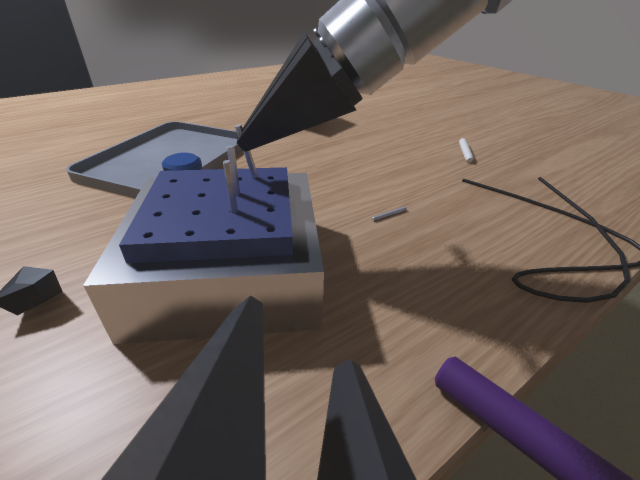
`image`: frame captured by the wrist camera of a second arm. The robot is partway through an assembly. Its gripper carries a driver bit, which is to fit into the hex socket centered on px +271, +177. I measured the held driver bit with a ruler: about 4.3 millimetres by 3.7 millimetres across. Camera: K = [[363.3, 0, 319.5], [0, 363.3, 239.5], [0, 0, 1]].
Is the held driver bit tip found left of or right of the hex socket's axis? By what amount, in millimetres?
Left, 10.2 mm
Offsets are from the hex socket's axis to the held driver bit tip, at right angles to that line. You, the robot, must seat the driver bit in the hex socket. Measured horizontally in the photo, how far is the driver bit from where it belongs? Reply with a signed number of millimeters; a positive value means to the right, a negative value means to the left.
-10.2 mm
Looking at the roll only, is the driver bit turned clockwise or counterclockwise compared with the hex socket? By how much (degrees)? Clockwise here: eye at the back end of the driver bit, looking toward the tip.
Hard to tell from this view: probably between 28° clockwise and 42° counterclockwise. I'd look again from closer, or from another side.
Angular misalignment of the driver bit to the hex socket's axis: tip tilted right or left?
Right
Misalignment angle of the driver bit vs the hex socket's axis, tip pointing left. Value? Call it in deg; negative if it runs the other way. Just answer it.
-12
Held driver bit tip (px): (255, 176)
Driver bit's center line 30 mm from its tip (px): (240, 133)
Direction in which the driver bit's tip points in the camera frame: [0.19, 0.77, 0.61]
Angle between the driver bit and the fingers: 63°
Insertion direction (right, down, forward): [-0.02, 0.80, 0.59]
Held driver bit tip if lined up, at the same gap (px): (271, 176)
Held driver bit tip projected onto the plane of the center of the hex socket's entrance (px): (255, 177)
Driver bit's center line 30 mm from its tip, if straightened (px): (251, 132)
